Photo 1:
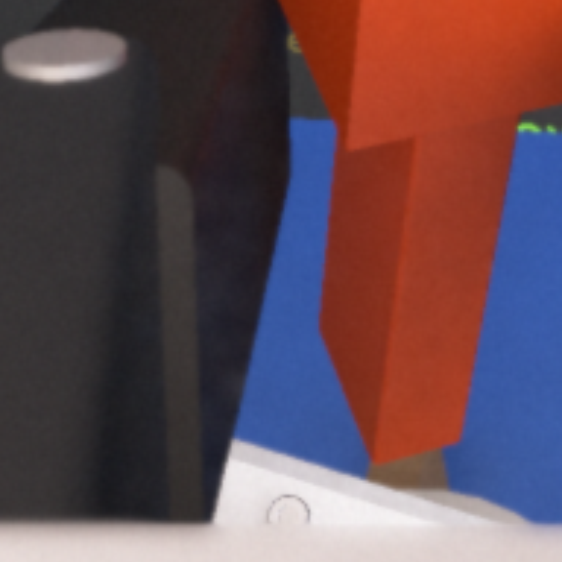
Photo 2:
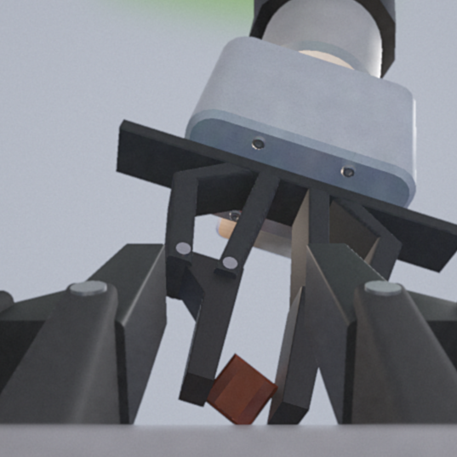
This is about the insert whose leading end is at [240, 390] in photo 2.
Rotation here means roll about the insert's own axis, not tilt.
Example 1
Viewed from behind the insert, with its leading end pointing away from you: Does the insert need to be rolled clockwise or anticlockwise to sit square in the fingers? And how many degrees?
clockwise, 21°
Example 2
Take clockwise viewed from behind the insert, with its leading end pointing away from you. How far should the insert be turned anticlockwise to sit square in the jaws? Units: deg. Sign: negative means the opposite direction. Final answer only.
-21
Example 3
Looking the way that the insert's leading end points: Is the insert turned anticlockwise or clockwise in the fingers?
anticlockwise
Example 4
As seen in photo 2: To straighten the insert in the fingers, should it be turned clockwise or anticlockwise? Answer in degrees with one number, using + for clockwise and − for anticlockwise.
-21
